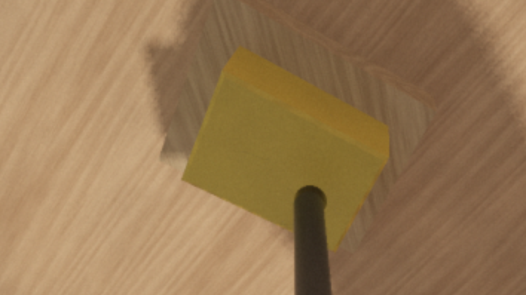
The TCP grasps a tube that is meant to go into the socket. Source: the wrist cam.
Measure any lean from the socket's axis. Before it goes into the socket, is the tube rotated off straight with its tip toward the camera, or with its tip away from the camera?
It's rotated with its tip away from the camera.
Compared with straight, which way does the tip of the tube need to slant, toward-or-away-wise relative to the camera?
Toward the camera
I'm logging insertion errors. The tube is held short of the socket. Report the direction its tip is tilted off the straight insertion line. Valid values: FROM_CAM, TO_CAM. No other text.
FROM_CAM
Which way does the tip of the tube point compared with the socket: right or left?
Left
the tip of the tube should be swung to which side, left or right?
right
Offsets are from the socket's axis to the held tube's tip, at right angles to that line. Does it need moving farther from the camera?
Yes.
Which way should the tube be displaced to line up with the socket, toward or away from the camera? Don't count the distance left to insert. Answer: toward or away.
away
